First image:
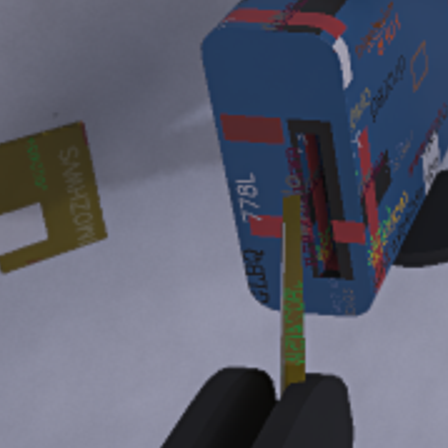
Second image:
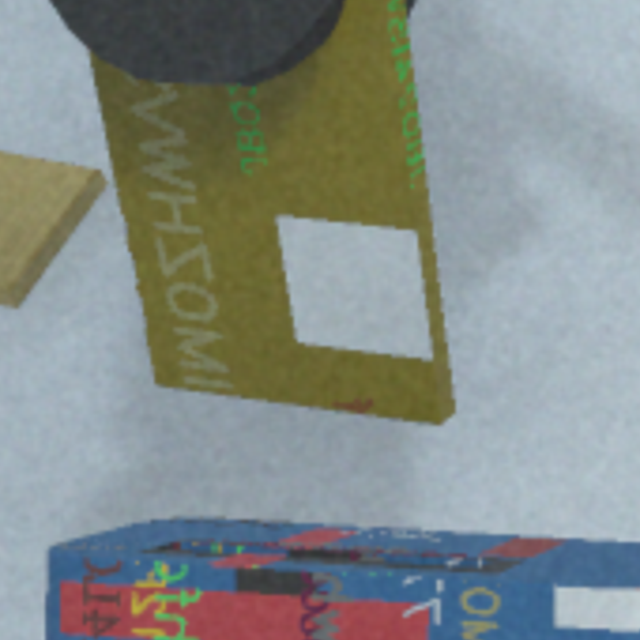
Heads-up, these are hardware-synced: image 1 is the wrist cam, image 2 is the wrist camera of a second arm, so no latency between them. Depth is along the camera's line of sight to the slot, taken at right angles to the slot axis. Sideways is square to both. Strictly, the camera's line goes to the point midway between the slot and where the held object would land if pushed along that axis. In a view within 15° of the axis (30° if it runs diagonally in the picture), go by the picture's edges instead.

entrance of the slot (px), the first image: (319, 208)
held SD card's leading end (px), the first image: (289, 270)
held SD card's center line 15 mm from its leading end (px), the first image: (291, 344)
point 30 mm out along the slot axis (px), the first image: (227, 356)
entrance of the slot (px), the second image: (323, 554)
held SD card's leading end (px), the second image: (304, 401)
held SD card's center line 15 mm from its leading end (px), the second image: (273, 212)
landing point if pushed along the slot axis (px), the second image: (299, 552)
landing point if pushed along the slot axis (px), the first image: (320, 219)

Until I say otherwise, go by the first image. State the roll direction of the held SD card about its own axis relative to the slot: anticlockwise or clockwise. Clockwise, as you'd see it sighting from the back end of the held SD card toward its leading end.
clockwise

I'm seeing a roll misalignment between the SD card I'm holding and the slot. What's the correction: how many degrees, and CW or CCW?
9° CCW

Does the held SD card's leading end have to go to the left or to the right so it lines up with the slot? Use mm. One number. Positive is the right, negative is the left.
-0.9

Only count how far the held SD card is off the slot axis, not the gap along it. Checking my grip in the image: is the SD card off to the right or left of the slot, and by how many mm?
Right, 0.9 mm

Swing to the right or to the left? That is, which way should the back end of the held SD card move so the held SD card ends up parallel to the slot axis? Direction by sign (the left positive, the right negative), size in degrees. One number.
+19

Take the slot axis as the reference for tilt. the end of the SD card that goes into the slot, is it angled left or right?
left

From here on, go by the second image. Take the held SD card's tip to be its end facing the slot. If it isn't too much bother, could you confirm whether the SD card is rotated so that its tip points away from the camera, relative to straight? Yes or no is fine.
Yes

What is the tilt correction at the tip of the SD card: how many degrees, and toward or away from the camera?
21° toward the camera

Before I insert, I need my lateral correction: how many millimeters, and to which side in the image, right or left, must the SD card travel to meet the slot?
1.7 mm, right
